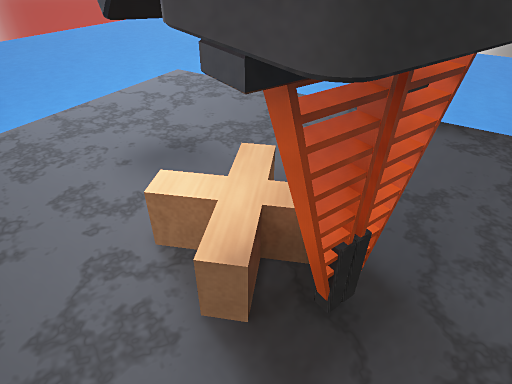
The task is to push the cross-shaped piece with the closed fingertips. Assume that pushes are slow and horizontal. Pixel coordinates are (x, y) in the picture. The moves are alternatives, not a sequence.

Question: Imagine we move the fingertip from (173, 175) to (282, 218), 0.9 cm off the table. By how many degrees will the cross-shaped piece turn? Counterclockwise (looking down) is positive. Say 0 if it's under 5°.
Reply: -36

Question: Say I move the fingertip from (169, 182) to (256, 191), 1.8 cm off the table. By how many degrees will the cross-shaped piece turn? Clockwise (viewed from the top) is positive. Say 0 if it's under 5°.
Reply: 17

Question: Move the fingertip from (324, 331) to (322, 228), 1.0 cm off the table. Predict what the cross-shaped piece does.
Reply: It slides, and turns counterclockwise by about 20° (seen from above).
